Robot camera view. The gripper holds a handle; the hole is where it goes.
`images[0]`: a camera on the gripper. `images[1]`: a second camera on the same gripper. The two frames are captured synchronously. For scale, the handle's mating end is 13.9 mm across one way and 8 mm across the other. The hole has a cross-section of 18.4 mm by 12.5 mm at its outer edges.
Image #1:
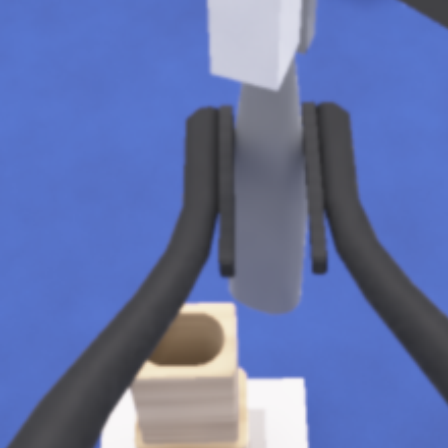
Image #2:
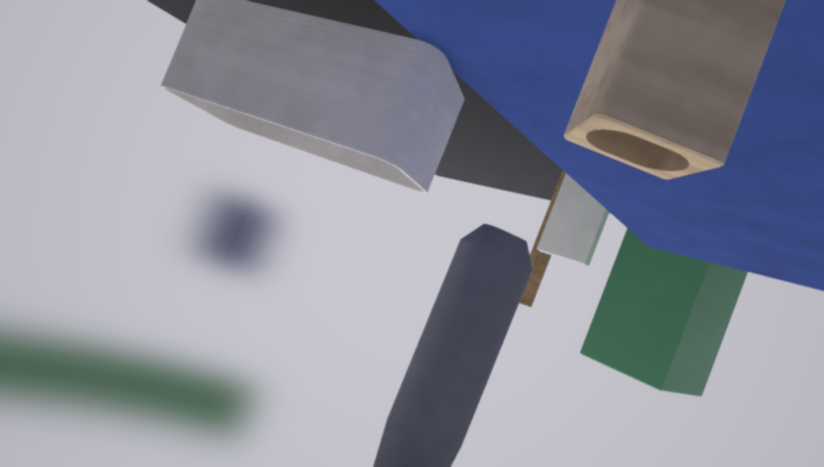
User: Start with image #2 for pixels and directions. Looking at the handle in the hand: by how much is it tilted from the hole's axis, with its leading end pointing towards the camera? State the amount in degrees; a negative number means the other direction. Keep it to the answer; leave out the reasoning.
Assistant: -0.3
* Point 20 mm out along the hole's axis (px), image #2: (596,254)
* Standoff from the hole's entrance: 22.9 mm

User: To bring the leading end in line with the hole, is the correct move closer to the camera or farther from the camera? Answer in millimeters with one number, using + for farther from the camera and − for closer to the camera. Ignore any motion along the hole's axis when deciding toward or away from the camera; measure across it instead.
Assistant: 9.0

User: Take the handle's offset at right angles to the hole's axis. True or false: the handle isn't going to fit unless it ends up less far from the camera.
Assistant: False
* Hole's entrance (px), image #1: (181,339)
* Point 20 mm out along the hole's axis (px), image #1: (175,291)
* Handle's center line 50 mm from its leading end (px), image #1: (268,139)
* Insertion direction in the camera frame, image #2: [0.37, -0.93, 0.03]

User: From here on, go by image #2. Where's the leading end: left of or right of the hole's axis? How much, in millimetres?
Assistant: Left, 15.5 mm

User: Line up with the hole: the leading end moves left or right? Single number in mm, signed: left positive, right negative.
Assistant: -15.5
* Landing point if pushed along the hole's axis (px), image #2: (553,108)
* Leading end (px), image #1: (264,300)
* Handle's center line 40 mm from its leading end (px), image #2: (415,453)
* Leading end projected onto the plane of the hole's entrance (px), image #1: (264,355)
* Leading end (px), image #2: (505,232)
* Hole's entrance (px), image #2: (635,151)
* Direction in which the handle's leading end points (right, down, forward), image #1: [0.00, 0.66, 0.75]

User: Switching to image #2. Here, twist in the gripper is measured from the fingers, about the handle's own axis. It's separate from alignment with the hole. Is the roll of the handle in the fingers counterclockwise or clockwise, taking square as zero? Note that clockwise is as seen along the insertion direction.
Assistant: Clockwise

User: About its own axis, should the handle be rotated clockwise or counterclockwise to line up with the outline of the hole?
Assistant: Counterclockwise
